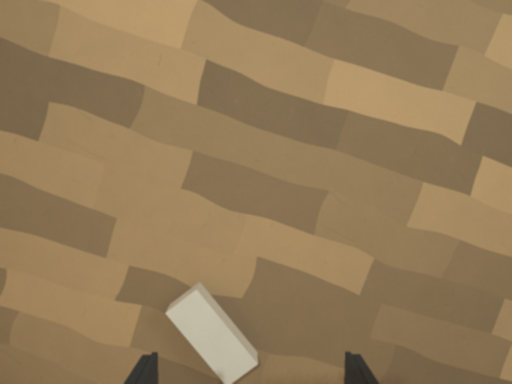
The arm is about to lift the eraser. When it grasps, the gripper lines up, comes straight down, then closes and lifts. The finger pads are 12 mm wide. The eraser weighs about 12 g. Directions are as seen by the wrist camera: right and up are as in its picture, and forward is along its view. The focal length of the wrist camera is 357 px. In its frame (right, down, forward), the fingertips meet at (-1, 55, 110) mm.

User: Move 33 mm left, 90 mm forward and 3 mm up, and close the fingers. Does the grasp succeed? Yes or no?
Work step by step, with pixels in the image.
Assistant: Open fingertips: (143, 284) and (245, 284)
Their height above the table: 10 mm
Way in: clear.
The fingers overlap it by 2 mm from their tips.
They only catch its edge, so the first finger pushes it aside.
Answer: No

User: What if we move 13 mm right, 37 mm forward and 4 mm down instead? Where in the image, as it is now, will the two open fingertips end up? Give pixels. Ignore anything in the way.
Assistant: (214, 335) and (353, 335)

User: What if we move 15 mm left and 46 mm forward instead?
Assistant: (152, 317) and (283, 317)

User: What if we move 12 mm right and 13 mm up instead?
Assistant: (197, 326) and (382, 326)

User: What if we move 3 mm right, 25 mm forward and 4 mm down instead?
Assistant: (185, 346) and (336, 346)

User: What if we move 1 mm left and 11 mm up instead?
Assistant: (155, 335) and (340, 335)
